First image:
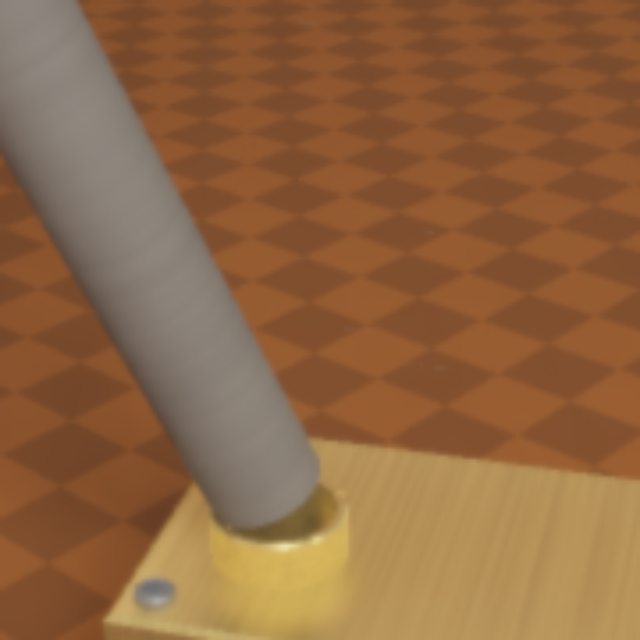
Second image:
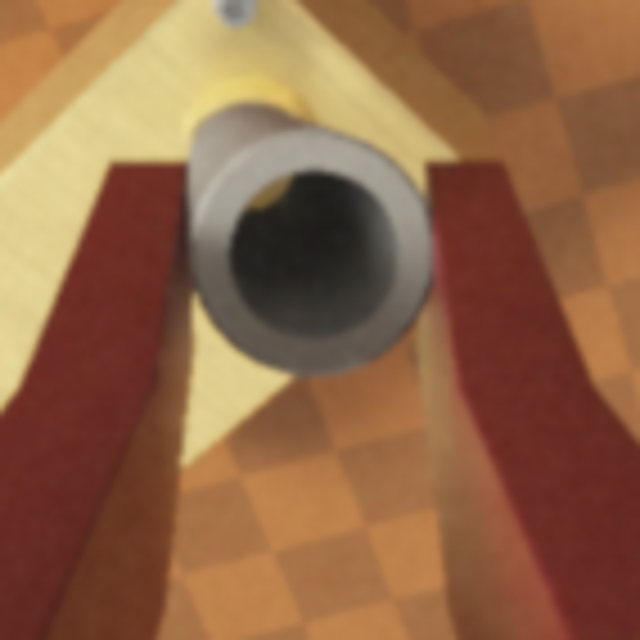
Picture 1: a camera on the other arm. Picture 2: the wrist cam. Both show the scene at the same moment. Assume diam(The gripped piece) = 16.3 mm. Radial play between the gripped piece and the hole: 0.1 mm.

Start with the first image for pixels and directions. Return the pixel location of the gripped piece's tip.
(266, 485)

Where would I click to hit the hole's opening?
(278, 506)

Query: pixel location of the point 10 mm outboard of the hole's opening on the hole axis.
(276, 445)

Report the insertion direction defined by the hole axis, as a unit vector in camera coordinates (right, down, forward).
[0.03, 0.86, 0.50]

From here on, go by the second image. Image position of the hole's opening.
(249, 165)

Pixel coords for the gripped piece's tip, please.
(249, 166)

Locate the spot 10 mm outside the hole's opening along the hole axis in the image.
(247, 198)

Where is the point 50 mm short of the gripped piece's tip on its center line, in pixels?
(268, 192)

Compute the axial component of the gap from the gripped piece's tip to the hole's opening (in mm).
4.0 mm

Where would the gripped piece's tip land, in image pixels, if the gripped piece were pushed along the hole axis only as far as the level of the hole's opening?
(250, 153)

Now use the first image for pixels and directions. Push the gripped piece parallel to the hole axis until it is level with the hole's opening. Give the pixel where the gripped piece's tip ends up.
(266, 510)

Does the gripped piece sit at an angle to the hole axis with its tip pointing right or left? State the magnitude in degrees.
Right, 22°

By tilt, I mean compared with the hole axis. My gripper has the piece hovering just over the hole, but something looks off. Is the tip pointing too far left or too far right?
Too far right.

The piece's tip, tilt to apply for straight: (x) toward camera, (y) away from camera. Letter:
x

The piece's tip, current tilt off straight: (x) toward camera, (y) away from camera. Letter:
y

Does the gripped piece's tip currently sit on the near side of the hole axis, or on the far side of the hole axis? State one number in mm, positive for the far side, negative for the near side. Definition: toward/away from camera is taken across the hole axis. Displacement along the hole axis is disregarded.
-0.7

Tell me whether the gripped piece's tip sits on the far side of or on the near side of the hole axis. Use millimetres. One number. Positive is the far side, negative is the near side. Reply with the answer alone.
-0.7

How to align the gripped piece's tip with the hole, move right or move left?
Right
